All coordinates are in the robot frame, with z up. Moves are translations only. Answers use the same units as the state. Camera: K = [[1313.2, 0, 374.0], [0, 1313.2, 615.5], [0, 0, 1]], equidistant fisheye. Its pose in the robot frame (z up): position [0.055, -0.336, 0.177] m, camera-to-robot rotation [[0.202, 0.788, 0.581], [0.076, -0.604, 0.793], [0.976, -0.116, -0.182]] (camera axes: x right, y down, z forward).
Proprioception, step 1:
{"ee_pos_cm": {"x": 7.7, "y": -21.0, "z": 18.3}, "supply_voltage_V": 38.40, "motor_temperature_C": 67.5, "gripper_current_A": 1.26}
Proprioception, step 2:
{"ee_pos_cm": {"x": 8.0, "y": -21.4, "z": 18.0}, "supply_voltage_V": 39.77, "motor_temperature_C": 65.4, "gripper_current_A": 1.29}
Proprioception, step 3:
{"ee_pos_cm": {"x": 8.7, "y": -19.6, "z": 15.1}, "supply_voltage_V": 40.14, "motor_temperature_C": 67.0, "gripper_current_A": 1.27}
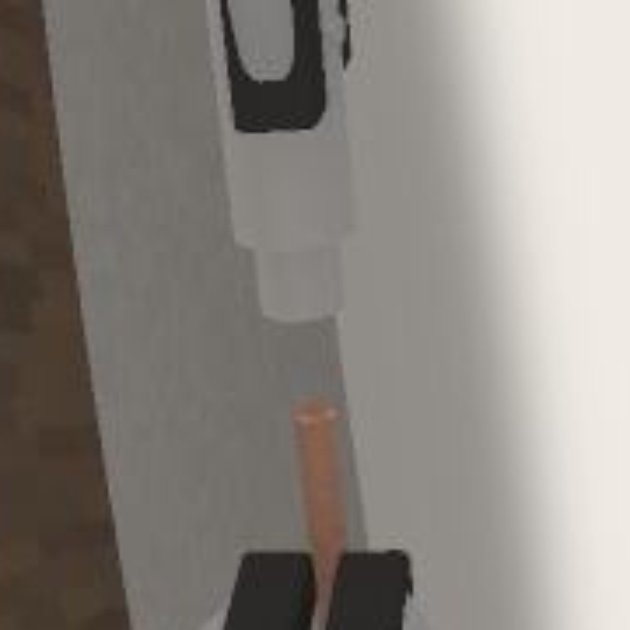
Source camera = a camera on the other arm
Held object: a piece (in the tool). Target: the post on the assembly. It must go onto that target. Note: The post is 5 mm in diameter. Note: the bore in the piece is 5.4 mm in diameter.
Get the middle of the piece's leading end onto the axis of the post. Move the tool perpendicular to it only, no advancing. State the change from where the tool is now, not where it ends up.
{"x": 0.0, "y": 0.0, "z": 0.0}
